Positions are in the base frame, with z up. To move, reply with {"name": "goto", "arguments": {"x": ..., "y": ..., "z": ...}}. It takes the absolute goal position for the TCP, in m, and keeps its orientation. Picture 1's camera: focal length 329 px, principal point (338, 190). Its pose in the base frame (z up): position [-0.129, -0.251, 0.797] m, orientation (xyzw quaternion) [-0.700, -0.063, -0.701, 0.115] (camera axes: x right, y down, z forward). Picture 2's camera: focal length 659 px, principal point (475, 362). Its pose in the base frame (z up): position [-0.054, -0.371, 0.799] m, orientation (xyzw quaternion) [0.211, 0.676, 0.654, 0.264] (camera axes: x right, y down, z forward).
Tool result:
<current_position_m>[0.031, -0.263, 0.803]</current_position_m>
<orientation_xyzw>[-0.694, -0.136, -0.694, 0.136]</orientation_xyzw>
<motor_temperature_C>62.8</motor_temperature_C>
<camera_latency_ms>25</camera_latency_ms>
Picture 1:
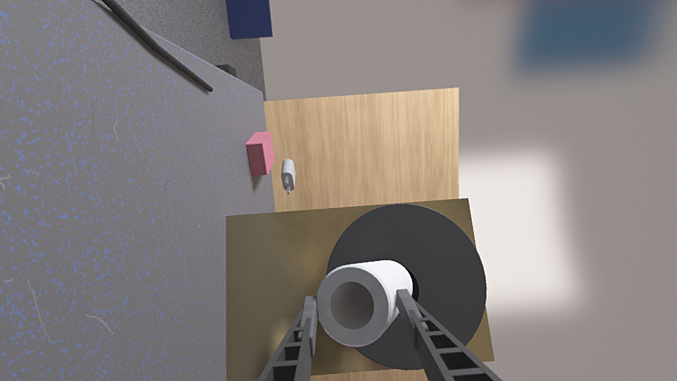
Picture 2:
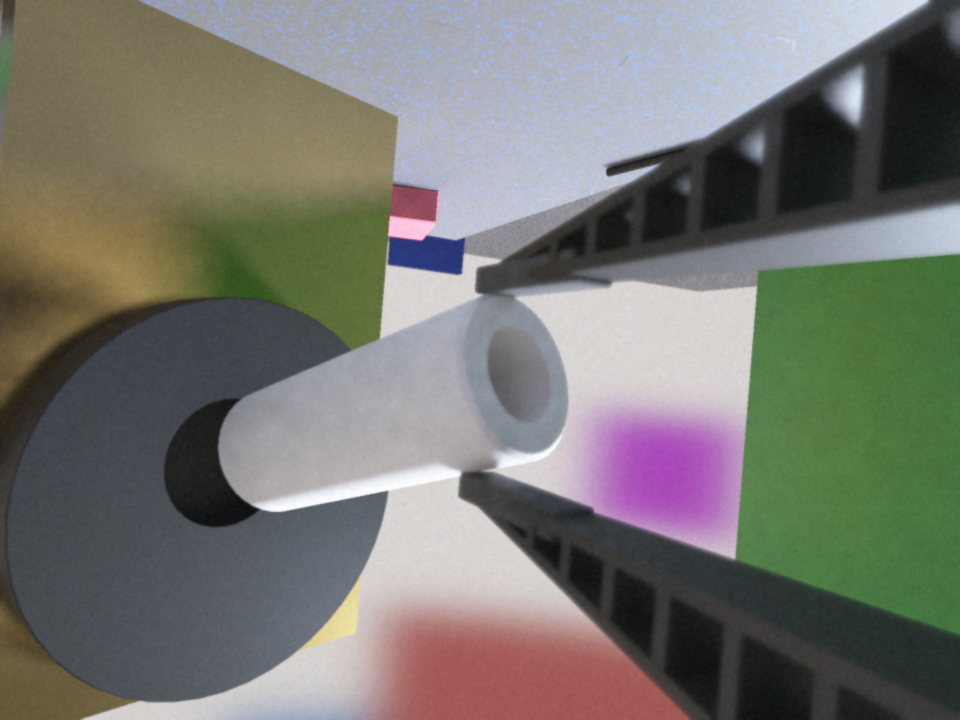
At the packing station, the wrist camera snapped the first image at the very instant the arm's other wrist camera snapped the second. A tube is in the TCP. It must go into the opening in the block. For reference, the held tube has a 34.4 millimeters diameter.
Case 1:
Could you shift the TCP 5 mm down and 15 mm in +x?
{"name": "goto", "arguments": {"x": 0.046, "y": -0.263, "z": 0.798}}
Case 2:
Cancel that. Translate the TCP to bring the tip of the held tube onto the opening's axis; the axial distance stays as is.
{"name": "goto", "arguments": {"x": 0.031, "y": -0.268, "z": 0.809}}
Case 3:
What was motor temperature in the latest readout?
62.8 C
